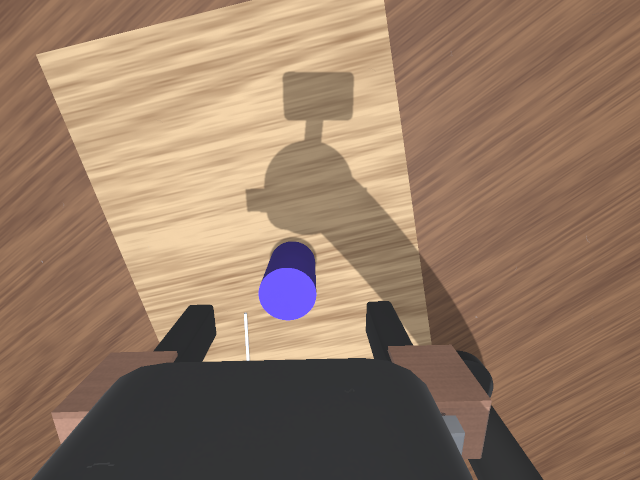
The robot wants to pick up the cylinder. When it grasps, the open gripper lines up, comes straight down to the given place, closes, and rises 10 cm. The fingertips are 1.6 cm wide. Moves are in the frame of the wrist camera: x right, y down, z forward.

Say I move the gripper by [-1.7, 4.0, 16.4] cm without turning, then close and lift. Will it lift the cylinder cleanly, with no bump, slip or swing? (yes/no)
no

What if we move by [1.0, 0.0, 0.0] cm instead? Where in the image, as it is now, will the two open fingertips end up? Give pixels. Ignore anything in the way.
[238, 319] and [388, 316]

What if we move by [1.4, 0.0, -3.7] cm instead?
[219, 350] and [426, 345]
